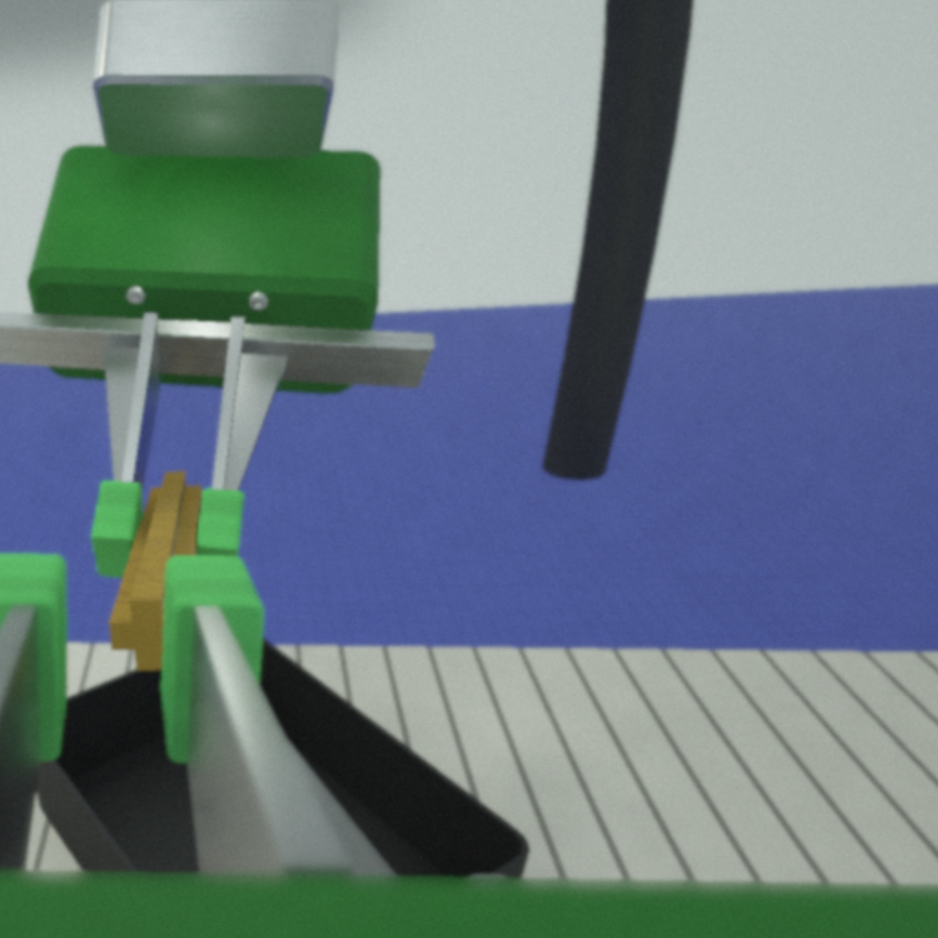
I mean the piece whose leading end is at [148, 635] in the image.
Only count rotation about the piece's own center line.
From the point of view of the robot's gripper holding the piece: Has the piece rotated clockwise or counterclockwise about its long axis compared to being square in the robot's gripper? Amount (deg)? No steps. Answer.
8 degrees clockwise
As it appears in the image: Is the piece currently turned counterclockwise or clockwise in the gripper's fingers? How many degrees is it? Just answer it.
8 degrees counterclockwise
